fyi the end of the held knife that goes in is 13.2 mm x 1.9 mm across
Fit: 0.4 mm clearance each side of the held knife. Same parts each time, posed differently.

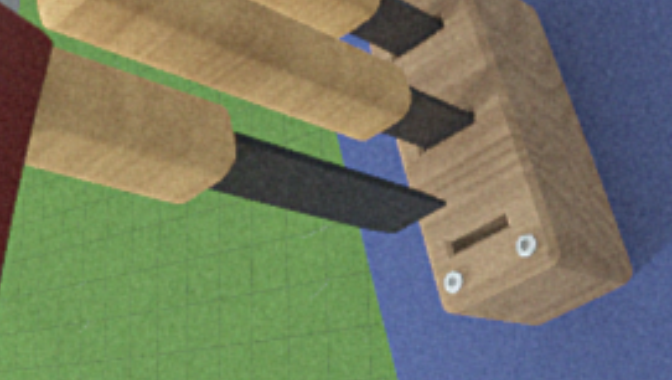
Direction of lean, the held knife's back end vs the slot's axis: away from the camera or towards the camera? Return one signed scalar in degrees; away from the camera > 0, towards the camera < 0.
0
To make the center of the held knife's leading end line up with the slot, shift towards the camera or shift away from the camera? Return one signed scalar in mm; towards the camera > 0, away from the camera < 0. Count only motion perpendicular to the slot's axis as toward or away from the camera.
0.0
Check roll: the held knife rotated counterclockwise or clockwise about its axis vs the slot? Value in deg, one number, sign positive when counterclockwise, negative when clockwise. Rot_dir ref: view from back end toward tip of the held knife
0
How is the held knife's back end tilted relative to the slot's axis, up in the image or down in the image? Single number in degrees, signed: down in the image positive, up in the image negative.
0
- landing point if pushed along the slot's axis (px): (477, 233)
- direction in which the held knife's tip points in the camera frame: [0.66, 0.27, 0.70]
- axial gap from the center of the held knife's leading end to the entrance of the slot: 19.5 mm

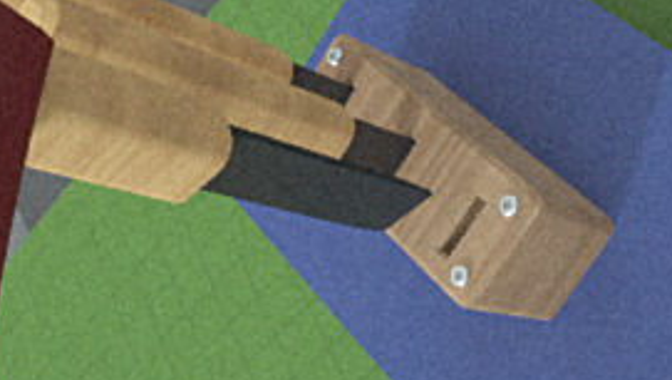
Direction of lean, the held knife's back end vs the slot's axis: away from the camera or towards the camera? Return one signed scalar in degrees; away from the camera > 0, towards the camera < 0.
-2
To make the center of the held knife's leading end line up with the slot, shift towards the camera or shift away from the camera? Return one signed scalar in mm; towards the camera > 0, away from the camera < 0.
-4.4
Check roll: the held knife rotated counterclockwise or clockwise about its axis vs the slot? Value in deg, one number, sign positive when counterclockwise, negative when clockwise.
-21
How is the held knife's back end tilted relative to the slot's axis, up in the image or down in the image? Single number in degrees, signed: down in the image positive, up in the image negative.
0
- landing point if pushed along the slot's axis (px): (477, 231)
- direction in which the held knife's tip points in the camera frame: [0.63, 0.26, 0.73]
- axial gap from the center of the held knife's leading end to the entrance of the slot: 24.1 mm

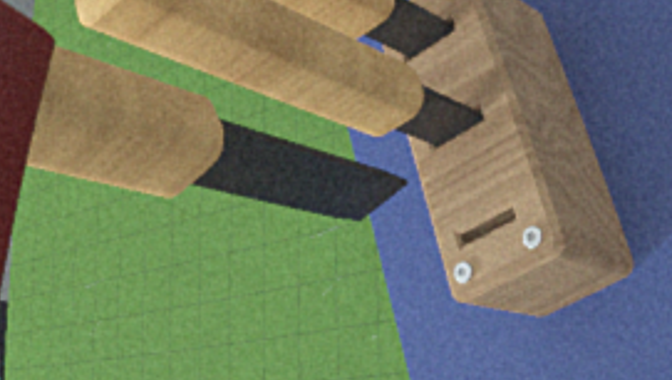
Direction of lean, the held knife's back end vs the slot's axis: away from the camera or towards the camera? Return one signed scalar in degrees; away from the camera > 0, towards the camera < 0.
-6
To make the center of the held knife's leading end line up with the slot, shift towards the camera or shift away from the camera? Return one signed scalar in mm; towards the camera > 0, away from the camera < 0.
4.6
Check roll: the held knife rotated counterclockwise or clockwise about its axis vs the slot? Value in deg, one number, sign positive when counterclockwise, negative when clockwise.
10
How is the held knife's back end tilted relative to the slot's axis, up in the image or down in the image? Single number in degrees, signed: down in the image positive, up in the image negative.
1
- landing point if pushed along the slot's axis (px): (467, 225)
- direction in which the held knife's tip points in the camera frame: [0.58, 0.24, 0.77]
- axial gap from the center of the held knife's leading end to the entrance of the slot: 28.6 mm
